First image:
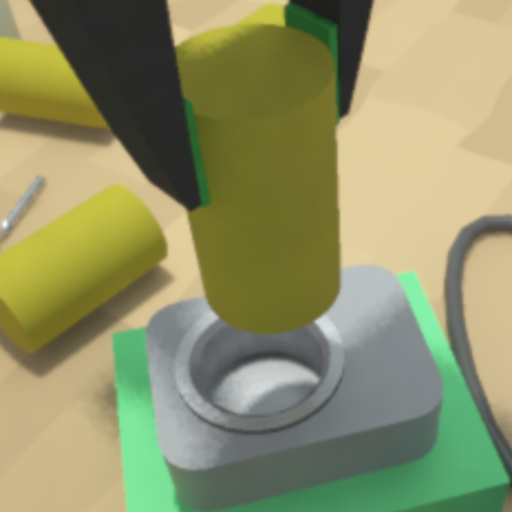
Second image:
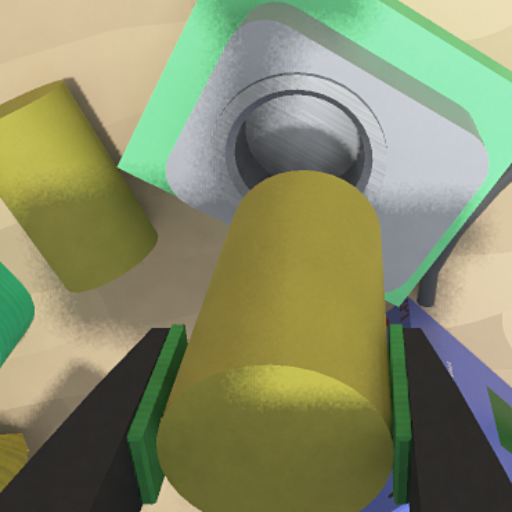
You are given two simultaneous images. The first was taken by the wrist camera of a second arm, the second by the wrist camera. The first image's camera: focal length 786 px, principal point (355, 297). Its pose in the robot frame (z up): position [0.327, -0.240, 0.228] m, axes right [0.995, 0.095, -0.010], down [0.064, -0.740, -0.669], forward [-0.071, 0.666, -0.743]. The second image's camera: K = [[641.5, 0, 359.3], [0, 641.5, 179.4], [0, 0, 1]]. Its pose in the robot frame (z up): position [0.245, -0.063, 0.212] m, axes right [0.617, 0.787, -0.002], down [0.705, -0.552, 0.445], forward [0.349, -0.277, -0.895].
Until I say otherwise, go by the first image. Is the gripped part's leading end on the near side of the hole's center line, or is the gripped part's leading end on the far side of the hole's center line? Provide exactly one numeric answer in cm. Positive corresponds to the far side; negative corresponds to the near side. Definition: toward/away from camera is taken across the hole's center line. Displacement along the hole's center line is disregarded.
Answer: -0.15
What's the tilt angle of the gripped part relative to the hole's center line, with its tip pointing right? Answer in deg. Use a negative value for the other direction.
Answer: 0
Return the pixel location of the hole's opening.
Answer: (259, 357)
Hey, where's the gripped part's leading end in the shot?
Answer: (273, 281)
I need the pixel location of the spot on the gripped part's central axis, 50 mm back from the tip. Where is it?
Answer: (249, 97)
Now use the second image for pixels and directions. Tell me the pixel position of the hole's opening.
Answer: (299, 160)
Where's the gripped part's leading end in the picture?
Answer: (306, 237)
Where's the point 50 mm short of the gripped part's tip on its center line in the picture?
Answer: (280, 420)
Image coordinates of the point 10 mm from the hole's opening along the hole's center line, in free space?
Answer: (295, 177)
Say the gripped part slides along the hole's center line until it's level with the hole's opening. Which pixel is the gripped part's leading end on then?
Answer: (315, 176)
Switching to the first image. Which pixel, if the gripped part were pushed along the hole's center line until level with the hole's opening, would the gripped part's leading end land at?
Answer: (283, 358)
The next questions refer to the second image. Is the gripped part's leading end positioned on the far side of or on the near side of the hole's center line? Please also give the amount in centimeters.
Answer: Far side, 0.38 cm
